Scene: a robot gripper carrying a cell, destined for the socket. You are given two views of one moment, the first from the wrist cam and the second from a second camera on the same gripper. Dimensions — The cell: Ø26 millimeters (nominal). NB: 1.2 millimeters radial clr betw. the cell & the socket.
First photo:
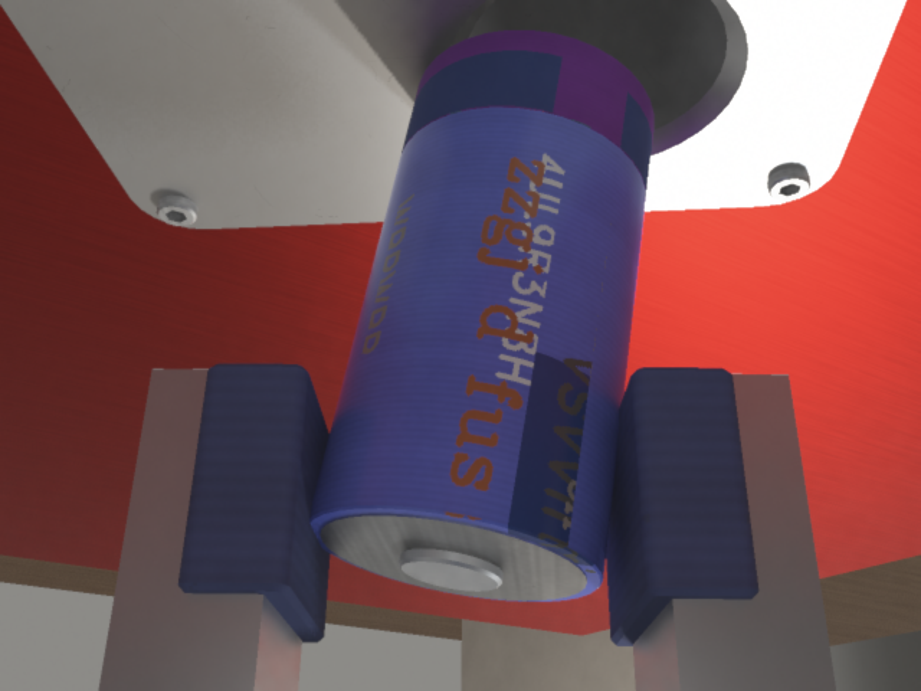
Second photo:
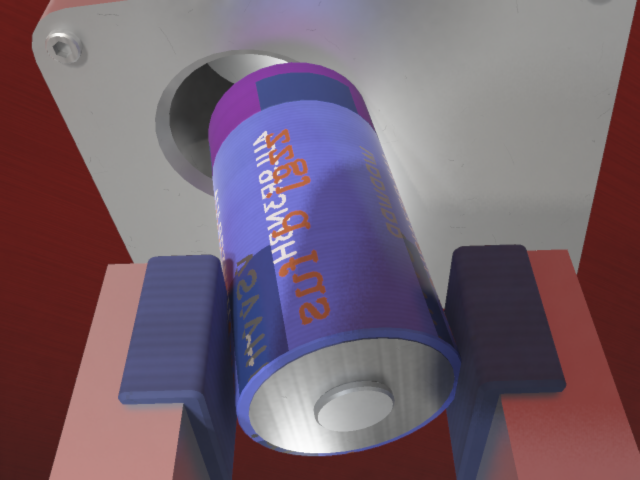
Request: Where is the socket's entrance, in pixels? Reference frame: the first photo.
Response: x=594, y=77
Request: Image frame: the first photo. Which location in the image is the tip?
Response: x=534, y=116
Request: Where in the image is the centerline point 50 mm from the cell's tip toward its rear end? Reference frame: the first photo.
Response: x=452, y=562
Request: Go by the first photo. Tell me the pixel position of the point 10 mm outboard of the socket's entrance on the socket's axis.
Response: x=599, y=152
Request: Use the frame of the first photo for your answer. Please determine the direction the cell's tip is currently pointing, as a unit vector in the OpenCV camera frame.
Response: [0.18, -0.88, 0.45]
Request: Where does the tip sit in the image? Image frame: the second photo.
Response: x=289, y=131
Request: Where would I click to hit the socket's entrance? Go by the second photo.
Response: x=252, y=135
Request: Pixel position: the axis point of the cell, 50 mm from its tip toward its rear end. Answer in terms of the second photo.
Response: x=353, y=401
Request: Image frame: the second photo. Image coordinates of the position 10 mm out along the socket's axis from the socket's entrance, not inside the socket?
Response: x=249, y=174
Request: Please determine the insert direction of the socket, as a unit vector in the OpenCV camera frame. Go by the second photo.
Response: [-0.01, -0.72, 0.69]
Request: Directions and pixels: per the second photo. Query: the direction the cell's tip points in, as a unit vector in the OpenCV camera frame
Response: [-0.17, -0.71, 0.68]
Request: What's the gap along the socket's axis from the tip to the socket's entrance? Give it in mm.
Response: 3.1 mm
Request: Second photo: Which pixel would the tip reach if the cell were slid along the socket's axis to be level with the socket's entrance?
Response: x=289, y=120
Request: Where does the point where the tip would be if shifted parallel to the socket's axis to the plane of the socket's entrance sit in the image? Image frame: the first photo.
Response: x=533, y=94
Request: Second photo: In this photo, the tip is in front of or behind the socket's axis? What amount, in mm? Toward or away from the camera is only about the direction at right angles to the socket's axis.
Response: in front, 3.6 mm
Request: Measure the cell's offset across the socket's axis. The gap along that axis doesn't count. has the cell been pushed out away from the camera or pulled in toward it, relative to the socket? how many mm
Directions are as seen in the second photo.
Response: pulled in toward the camera, 3.6 mm
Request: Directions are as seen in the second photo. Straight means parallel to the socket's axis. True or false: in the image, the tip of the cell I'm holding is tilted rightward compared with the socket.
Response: False
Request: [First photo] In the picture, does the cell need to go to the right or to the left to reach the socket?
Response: It needs to go to the right.
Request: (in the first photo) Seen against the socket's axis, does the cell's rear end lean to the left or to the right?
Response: left
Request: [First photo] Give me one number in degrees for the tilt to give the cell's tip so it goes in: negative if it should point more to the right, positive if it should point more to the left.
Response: +9.3°
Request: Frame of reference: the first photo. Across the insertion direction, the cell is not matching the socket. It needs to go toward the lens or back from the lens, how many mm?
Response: Toward the lens, 2.0 mm.
